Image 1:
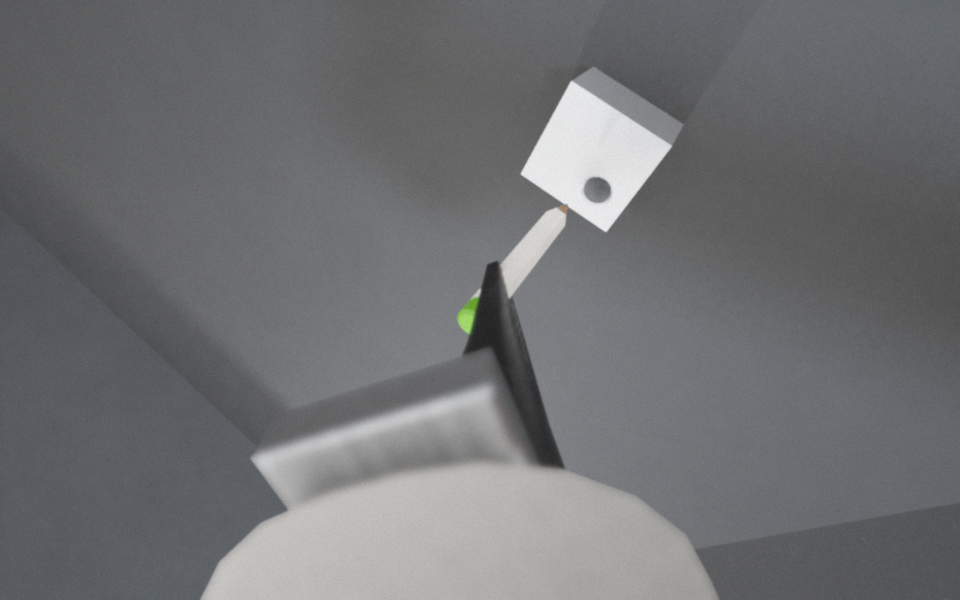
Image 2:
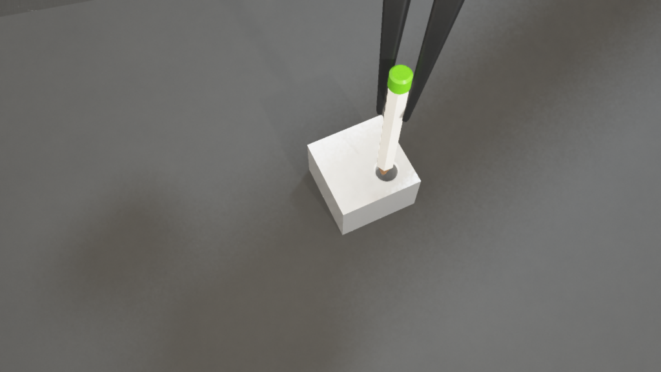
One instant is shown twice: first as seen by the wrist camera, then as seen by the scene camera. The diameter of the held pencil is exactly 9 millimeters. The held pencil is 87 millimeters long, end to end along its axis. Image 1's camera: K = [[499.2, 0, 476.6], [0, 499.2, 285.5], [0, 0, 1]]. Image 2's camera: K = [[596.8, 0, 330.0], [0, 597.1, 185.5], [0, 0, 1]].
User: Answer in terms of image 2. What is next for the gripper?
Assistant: Shift the held pencil 1.5 mm right and 8.9 mm away from the camera. Then push it straight in.
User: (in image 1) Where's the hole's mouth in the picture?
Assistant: (596, 191)
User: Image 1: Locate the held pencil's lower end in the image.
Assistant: (567, 204)
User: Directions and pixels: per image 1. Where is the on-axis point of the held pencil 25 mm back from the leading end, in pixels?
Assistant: (545, 230)
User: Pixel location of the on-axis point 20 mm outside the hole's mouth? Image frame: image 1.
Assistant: (581, 210)
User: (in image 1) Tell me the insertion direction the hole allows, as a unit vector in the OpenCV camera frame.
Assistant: [0.46, -0.51, 0.73]
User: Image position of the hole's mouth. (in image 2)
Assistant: (386, 170)
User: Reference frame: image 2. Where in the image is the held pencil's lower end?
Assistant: (382, 175)
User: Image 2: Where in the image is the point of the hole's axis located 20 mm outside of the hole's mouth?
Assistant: (389, 152)
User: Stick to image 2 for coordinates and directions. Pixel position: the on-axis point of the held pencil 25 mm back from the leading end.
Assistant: (387, 151)
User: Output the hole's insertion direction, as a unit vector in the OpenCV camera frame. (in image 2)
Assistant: [0.00, 0.42, 0.91]
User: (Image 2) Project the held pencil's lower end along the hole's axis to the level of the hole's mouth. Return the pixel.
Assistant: (381, 185)
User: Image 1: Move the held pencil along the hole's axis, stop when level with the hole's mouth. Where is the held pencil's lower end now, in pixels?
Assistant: (575, 194)
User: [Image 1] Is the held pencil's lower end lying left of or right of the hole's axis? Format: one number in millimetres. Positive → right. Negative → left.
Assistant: -8.6
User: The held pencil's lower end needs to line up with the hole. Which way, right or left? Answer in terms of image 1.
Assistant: right
